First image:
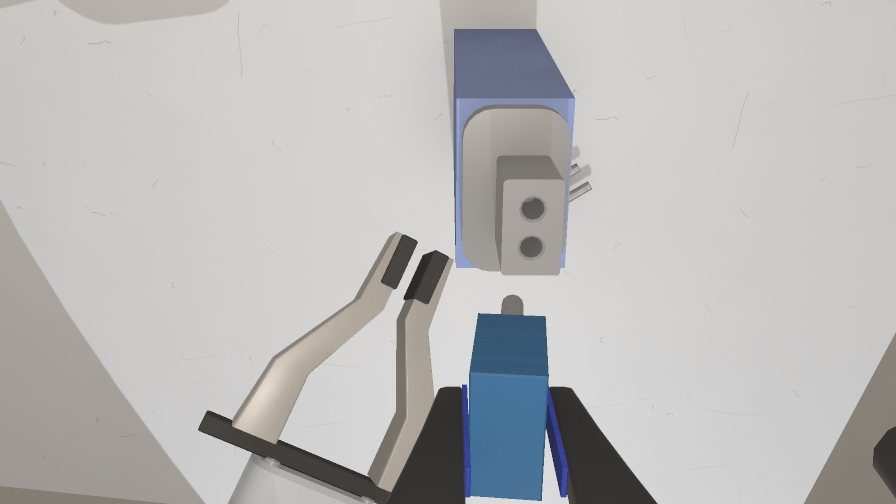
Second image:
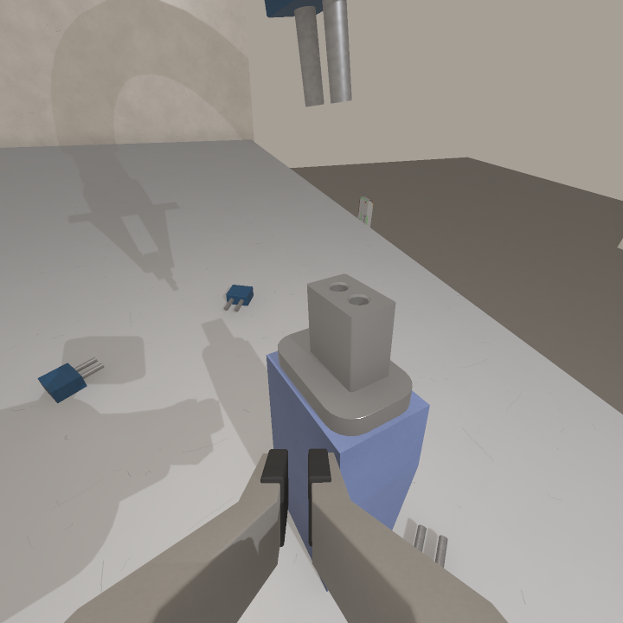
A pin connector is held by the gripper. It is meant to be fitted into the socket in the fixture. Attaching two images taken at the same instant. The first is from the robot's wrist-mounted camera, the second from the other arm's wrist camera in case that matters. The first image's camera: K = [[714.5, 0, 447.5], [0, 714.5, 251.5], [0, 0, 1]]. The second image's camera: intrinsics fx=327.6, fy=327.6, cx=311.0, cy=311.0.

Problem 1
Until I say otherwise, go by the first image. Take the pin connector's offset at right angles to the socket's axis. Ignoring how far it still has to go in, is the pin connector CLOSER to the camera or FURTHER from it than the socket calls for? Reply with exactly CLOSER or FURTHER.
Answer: FURTHER

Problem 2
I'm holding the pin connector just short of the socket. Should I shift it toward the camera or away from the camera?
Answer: I should shift it toward the camera.

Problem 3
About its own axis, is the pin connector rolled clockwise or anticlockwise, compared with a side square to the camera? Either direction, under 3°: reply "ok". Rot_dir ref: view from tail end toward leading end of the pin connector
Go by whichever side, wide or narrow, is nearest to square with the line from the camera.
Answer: ok

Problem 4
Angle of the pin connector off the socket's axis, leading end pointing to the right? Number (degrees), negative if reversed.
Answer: 6
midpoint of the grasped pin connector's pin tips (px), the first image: [511, 328]
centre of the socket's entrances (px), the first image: [532, 228]
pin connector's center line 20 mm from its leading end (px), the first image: [509, 374]
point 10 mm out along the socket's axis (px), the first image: [536, 240]
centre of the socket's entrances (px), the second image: [348, 292]
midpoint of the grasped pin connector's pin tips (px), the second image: [327, 103]
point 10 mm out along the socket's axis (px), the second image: [348, 265]
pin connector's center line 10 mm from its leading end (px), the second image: [322, 51]
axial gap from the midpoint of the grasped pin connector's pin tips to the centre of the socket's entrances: 55.4 mm
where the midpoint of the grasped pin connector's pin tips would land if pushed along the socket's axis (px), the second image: [329, 306]
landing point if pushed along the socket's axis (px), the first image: [496, 243]

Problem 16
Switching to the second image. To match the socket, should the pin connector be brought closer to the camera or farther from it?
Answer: Farther

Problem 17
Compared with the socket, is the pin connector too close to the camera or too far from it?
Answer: Too close
